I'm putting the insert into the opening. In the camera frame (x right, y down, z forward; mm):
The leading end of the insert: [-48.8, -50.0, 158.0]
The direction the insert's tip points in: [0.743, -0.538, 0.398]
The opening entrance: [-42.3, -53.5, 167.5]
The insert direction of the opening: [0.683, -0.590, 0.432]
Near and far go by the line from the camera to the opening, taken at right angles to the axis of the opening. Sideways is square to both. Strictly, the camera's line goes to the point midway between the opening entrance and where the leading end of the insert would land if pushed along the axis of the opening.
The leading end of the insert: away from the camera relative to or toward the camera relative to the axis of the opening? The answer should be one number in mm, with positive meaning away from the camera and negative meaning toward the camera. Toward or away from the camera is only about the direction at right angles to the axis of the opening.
-4.3
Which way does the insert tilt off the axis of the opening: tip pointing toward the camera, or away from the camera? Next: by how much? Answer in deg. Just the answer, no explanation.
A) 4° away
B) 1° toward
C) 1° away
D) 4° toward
D
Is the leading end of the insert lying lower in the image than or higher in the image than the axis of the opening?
Higher
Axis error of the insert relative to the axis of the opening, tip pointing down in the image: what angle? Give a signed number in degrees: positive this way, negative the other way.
3
